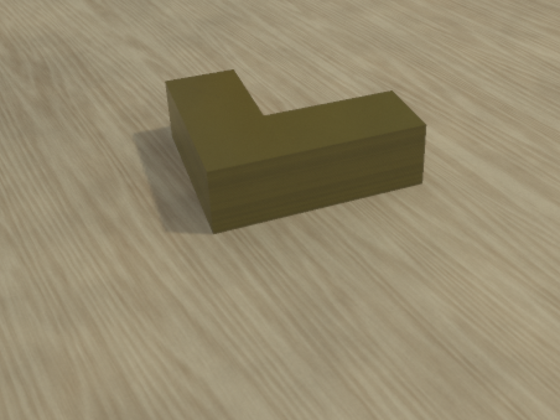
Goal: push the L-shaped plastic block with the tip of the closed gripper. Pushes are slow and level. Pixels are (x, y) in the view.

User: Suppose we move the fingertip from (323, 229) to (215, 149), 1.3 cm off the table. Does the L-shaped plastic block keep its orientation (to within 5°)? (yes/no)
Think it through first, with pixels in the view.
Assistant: In the view, it goes mostly left.
The center of mass is at (275, 146).
The push's line passes below the center of mass.
Pushing left, below the center of mass, turns it clockwise.
Answer: no
